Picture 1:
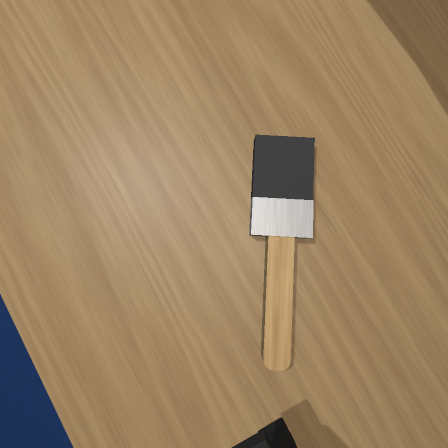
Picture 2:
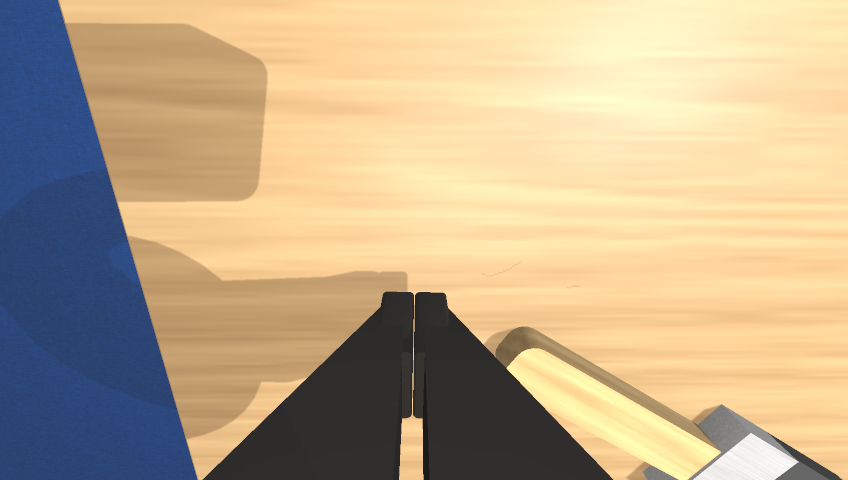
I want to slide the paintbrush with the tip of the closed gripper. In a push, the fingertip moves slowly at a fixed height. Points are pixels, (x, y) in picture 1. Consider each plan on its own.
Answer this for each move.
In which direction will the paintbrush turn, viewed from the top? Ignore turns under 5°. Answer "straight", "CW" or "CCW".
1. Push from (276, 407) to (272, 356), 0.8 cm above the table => straight
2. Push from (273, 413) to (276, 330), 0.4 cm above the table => straight
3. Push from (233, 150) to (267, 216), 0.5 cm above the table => CW
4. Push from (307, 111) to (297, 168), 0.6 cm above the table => straight
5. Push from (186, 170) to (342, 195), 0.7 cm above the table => CW
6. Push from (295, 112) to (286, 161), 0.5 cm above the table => straight
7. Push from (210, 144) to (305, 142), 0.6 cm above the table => CW
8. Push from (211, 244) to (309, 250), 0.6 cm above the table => CCW
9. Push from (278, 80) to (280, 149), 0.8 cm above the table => straight
